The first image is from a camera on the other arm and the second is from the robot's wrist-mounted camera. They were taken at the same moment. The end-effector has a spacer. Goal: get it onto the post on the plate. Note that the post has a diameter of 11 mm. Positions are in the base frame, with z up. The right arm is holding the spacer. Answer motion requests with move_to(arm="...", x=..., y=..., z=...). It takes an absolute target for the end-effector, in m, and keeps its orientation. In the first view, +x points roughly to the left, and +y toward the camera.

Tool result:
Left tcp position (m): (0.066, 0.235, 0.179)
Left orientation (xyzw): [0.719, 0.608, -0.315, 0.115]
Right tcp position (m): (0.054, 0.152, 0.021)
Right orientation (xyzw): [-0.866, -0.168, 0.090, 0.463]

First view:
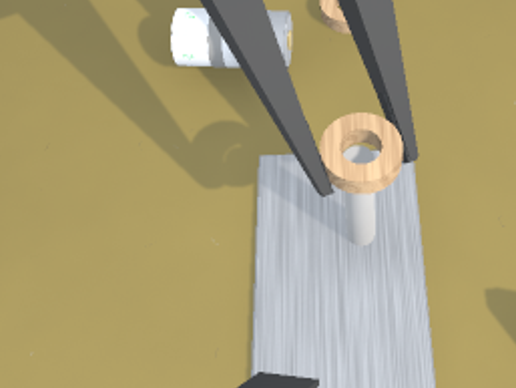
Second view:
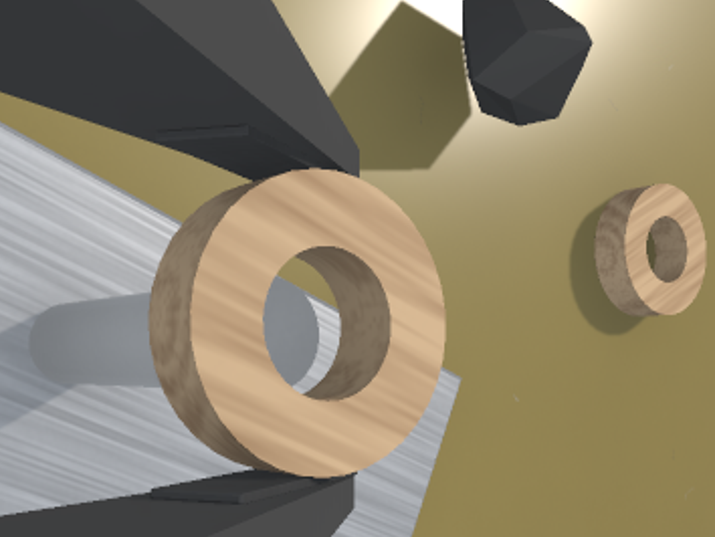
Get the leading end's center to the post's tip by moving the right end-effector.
move_to(arm="right", x=0.055, y=0.151, z=0.021)
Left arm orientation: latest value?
[0.719, 0.608, -0.315, 0.115]
